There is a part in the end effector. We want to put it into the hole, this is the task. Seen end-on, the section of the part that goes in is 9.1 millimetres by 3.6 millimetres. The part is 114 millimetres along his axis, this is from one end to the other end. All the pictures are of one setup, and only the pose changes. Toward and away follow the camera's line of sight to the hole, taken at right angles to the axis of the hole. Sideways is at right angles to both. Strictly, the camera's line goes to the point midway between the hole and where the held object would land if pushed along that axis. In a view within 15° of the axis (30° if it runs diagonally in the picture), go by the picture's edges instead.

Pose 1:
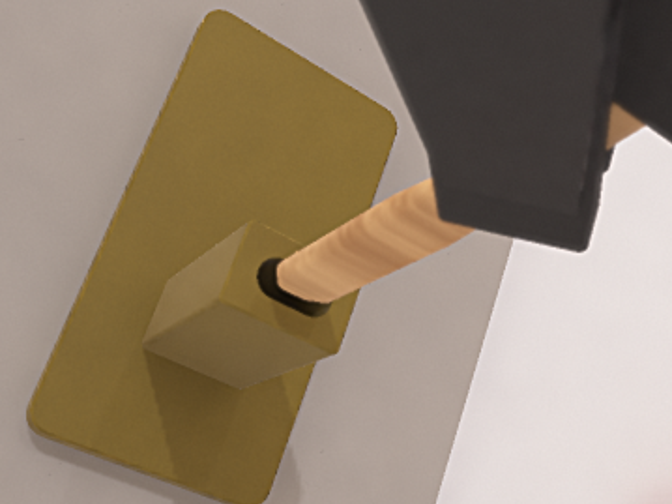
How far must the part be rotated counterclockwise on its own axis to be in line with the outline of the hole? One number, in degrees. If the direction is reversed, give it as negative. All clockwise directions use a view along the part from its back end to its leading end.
0
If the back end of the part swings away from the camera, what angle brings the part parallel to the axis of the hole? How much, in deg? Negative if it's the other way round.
0
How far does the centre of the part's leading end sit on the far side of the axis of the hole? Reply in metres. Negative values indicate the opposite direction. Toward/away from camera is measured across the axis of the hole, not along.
0.000
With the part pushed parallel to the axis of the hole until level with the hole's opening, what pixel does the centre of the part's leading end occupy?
(295, 287)

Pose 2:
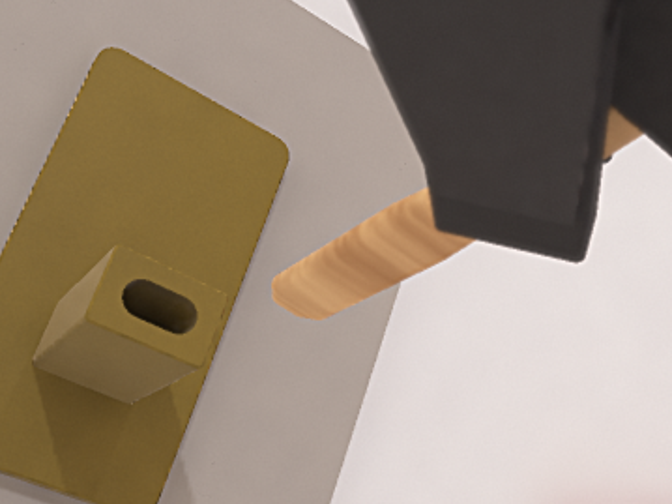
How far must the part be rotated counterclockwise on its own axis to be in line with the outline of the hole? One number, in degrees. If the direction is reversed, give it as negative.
7
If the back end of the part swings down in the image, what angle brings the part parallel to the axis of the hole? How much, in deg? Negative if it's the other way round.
0
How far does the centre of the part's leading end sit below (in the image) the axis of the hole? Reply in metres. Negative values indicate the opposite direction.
0.003
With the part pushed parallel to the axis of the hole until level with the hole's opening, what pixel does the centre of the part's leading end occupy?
(232, 334)

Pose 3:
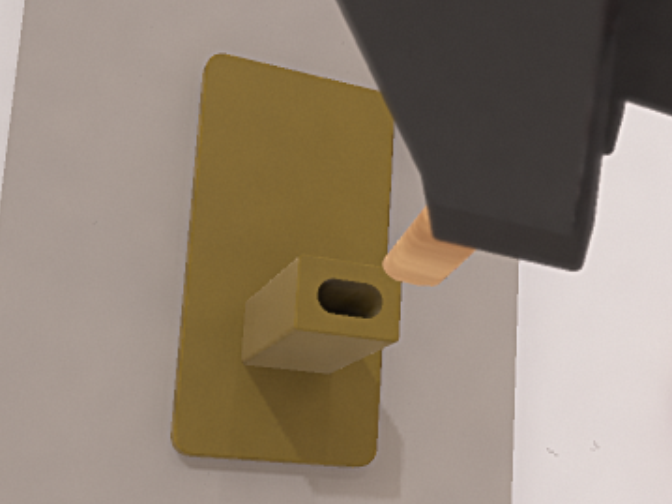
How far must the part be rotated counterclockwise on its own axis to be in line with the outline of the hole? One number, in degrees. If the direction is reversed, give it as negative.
8
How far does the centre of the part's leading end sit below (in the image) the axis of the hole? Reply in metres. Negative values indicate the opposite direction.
0.002
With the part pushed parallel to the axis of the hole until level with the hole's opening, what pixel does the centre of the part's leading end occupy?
(350, 310)

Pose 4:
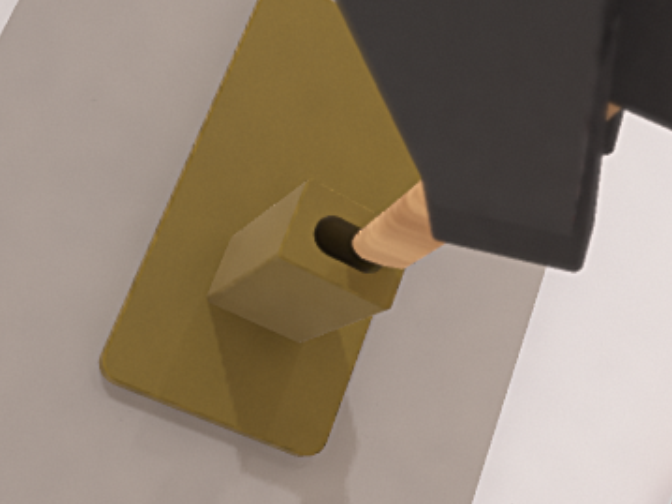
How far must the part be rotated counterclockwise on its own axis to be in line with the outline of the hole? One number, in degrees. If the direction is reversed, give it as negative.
-6
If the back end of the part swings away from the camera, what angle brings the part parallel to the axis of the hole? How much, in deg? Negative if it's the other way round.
8
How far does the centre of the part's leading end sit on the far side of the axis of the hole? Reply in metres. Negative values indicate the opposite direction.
0.002
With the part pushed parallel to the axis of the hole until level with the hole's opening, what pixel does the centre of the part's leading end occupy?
(373, 256)

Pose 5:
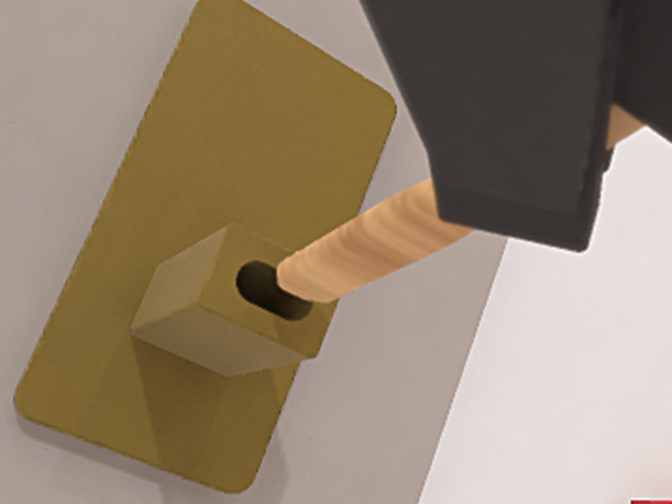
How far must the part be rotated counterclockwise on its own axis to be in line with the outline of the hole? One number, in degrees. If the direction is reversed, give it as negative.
0
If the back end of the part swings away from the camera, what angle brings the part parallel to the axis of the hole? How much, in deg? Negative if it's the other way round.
-3
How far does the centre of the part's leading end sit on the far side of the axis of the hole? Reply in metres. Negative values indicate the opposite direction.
0.002
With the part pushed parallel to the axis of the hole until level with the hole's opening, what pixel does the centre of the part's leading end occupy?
(291, 288)

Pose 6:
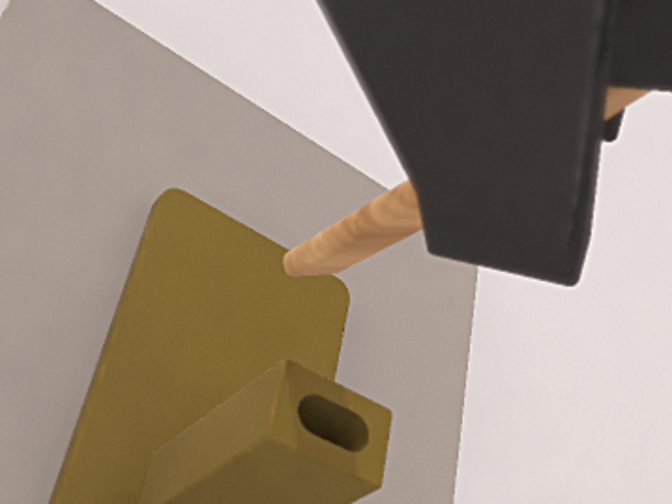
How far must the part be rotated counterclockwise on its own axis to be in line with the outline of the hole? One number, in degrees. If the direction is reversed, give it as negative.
-29
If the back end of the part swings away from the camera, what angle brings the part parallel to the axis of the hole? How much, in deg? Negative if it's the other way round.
17
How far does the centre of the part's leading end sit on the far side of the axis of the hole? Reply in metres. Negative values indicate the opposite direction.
0.012
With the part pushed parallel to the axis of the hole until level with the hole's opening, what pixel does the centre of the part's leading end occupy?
(299, 270)

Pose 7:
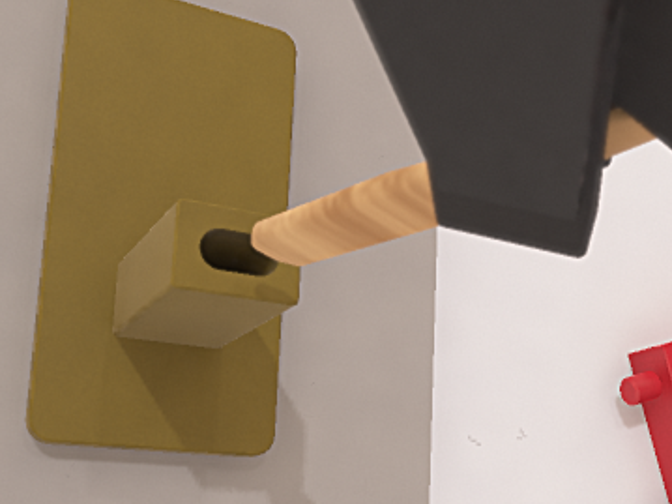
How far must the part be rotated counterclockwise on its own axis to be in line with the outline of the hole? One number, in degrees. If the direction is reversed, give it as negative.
17
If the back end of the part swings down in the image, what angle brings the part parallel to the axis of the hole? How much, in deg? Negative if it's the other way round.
-4
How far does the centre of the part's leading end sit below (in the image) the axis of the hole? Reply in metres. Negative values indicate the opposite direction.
0.001
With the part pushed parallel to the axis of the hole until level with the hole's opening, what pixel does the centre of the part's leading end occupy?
(251, 260)

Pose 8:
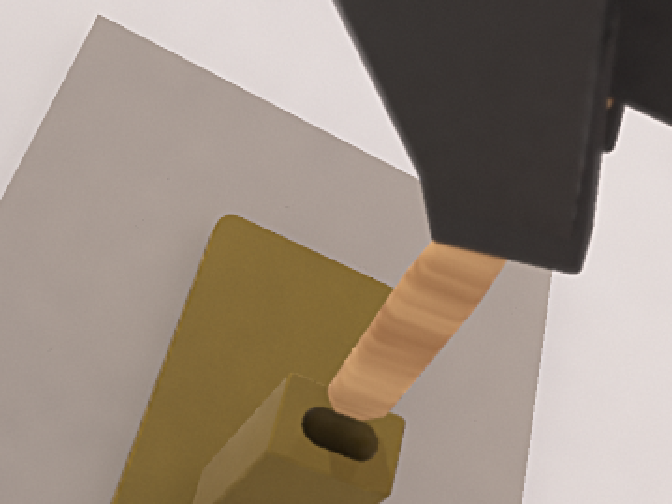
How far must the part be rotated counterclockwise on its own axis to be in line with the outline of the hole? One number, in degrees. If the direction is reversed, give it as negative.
-1
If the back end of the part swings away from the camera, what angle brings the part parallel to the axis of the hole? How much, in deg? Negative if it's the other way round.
7
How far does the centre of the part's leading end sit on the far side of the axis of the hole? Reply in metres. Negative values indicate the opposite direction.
0.003
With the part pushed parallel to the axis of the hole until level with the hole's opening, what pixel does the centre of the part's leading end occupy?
(348, 412)
